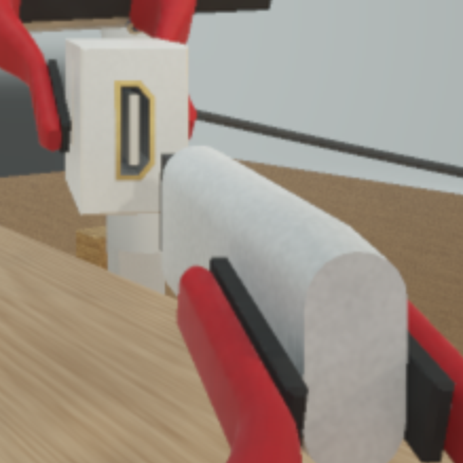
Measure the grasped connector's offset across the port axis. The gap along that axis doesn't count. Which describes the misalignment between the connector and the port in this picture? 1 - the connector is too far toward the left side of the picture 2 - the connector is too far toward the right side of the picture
2

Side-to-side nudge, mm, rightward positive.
-4 mm

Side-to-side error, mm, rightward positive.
4 mm

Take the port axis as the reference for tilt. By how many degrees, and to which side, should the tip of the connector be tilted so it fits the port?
4° to the right

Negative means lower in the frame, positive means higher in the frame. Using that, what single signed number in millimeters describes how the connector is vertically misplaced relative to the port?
-9 mm
